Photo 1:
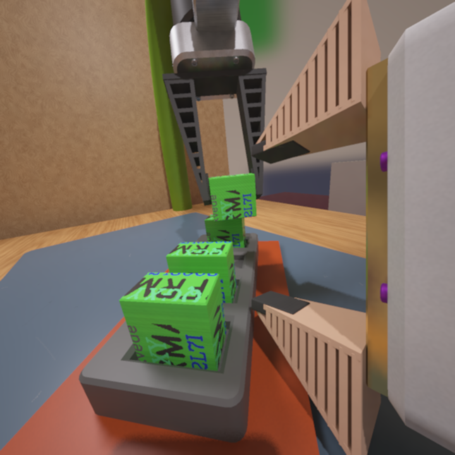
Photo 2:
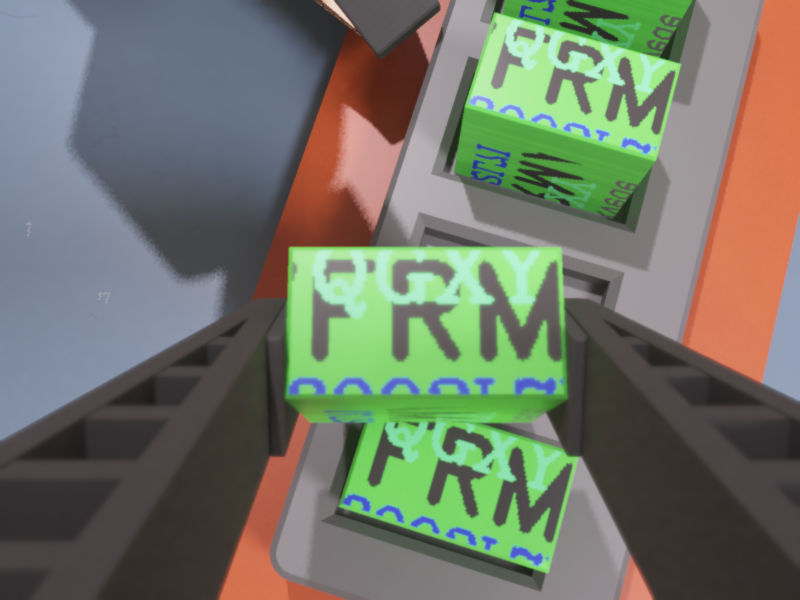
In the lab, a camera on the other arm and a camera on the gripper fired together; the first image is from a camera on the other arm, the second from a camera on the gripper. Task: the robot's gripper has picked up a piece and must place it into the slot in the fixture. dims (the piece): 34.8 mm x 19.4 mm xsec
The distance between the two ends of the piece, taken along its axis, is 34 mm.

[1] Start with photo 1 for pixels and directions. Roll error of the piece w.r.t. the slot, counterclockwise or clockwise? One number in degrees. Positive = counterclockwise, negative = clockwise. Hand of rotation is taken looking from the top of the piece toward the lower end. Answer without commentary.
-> 17

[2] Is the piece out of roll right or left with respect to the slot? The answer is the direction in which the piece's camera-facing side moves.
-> right

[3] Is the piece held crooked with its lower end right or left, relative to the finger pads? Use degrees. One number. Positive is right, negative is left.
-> 0

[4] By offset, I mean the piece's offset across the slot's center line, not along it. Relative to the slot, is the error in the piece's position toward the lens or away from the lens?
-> Away from the lens

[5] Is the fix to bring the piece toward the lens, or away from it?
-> Toward the lens, 17 mm.

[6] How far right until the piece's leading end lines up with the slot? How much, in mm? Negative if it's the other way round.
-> -16

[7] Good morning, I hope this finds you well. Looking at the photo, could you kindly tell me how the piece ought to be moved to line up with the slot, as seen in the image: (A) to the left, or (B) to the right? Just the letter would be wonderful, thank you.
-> A
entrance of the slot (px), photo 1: (219, 259)
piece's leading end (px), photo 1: (233, 216)
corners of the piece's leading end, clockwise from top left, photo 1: (213, 216), (250, 211), (255, 216), (214, 221)
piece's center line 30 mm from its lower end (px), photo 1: (230, 180)
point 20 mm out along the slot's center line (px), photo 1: (216, 236)
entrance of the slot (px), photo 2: (502, 305)
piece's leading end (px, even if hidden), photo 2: (419, 362)
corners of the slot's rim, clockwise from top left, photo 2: (425, 223), (612, 278), (582, 391), (390, 333)
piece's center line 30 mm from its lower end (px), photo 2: (425, 326)
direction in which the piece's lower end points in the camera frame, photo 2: [0.00, 0.22, 0.97]
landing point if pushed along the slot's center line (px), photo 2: (416, 386)
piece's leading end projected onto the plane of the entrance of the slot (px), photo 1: (236, 248)

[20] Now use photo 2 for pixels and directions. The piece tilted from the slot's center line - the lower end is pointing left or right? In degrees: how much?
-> 0°

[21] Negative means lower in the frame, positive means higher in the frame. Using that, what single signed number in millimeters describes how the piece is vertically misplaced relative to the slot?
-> -16 mm
